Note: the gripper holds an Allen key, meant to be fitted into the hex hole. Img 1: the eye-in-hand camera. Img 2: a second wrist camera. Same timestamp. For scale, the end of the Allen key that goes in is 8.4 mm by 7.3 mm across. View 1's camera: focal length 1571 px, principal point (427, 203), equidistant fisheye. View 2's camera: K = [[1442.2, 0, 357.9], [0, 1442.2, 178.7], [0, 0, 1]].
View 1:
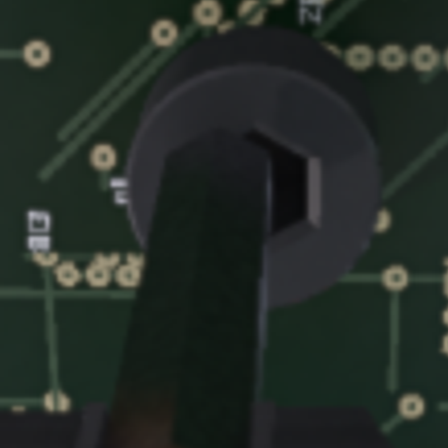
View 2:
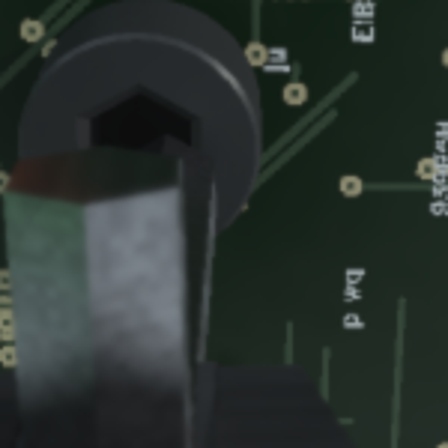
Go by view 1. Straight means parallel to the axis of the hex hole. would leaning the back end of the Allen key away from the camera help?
no
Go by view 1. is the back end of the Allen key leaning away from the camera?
yes
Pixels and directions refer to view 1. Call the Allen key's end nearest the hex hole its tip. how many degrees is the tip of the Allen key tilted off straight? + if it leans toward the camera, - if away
+2°
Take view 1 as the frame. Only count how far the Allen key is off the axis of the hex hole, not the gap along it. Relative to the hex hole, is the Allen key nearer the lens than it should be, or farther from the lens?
Nearer
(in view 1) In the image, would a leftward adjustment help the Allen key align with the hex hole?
No
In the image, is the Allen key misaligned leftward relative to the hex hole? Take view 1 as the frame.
Yes
